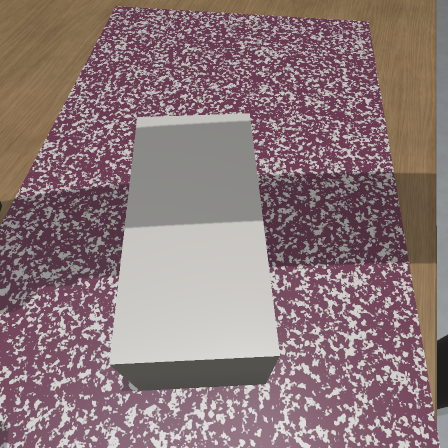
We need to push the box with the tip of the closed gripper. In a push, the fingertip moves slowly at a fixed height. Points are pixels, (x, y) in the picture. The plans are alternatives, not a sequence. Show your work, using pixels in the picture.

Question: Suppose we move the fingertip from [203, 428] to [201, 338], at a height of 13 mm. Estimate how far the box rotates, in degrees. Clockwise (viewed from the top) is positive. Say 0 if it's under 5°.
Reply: Center of mass: [198, 243]
The line of the push goes through the center of mass.
That leaves almost no lever to turn it.
Answer: 0

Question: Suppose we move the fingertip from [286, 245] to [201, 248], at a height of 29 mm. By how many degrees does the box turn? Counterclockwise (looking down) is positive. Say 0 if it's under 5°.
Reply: Center of mass: [198, 243]
The line of the push goes through the center of mass.
That leaves almost no lever to turn it.
Answer: 0

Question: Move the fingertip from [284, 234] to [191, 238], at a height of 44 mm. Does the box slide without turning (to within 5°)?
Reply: Center of mass: [198, 243]
The line of the push goes through the center of mass.
That leaves almost no lever to turn it.
Answer: Yes

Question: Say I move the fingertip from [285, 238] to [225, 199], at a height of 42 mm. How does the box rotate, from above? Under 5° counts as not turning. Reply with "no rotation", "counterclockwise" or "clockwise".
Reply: Center of mass: [198, 243]
Looking along the push, its line passes 35 mm right of the center of mass.
Pushing on the right turns it counterclockwise.
Answer: counterclockwise

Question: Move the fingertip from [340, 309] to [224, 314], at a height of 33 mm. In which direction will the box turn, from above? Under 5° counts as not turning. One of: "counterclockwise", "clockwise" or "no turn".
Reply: Center of mass: [198, 243]
Looking along the push, its line passes 47 mm left of the center of mass.
Pushing on the left turns it clockwise.
Answer: clockwise

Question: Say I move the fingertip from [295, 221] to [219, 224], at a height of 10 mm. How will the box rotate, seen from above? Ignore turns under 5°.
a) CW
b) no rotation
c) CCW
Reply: Center of mass: [198, 243]
Looking along the push, its line passes 31 mm right of the center of mass.
Pushing on the right turns it counterclockwise.
Answer: c

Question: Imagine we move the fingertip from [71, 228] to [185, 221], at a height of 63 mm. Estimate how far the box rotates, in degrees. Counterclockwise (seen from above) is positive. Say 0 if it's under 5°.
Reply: Center of mass: [198, 243]
The line of the push goes through the center of mass.
That leaves almost no lever to turn it.
Answer: 0

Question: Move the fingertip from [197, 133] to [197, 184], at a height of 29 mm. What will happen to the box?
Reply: Center of mass: [198, 243]
The line of the push goes through the center of mass.
That leaves almost no lever to turn it.
Answer: It slides along with almost no turn.
